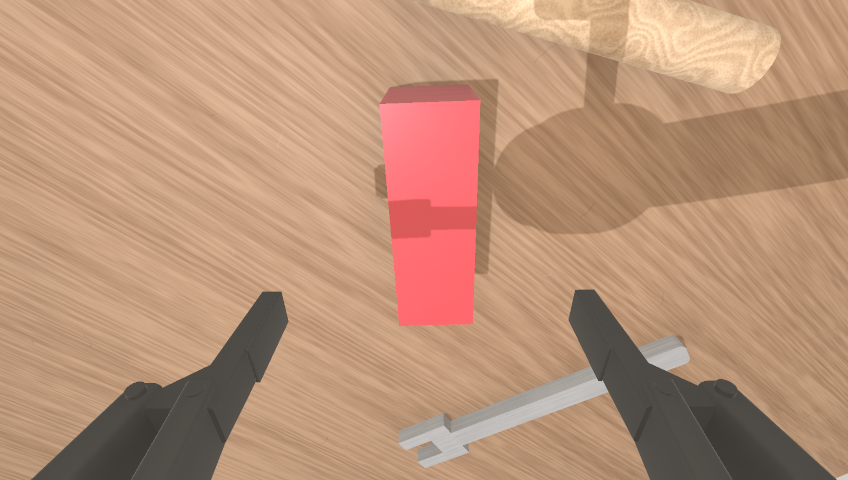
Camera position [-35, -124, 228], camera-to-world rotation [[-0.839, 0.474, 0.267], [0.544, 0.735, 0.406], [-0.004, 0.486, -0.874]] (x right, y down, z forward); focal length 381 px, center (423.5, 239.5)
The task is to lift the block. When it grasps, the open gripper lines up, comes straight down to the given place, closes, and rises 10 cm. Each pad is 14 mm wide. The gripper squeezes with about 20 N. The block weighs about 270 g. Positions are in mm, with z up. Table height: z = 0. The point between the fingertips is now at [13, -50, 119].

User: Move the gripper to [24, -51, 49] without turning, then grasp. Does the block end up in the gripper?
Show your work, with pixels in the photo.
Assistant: Open fingertips: [309, 230] and [505, 229]
Their height above the table: 49 mm
Way in: clear.
The fingers overlap it by 5 mm from their tips.
Width at the pads: 43 mm
Once gripped, the pads press on it head-on.
Weight: about 270 g
Center of mass: [432, 209], 2 mm horizontally from the middle of where it's gripped
The pads can hold that.
Answer: Yes

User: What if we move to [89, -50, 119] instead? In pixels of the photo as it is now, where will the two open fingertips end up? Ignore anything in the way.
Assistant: [149, 384] and [397, 383]

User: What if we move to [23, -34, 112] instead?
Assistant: [297, 333] and [555, 331]

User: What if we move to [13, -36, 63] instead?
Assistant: [339, 254] and [544, 252]
